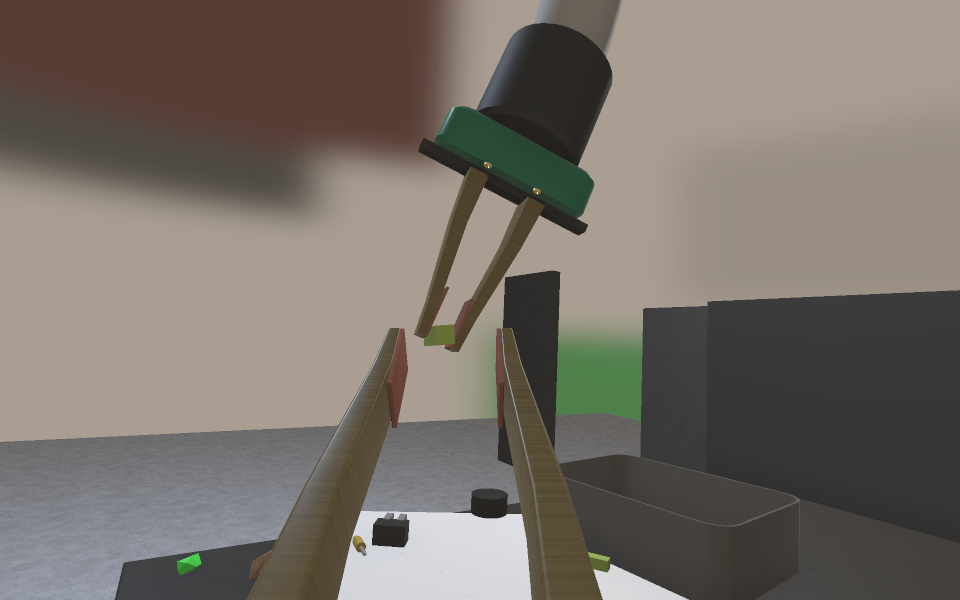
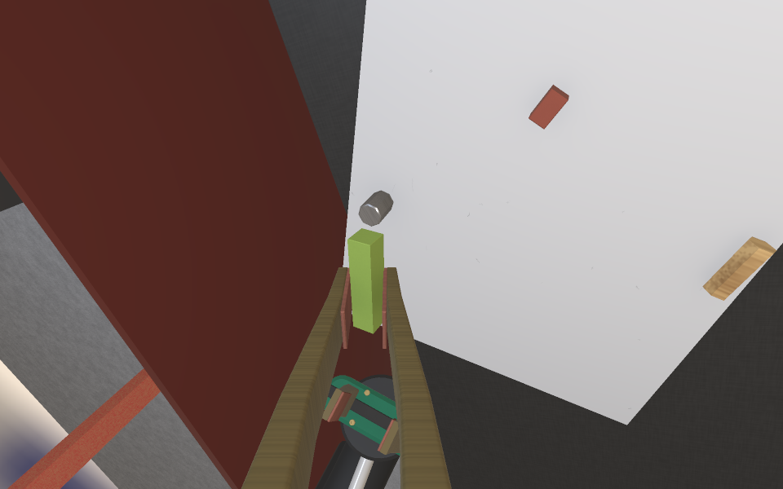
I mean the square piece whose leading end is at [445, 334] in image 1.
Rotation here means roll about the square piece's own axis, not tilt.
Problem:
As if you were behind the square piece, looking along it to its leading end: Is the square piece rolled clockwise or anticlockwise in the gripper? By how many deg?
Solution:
28.7° clockwise
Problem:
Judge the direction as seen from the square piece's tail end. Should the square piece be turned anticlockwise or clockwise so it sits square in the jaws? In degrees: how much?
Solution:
28.7° anticlockwise
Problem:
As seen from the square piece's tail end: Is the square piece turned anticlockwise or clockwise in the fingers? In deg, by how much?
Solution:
28.7° clockwise
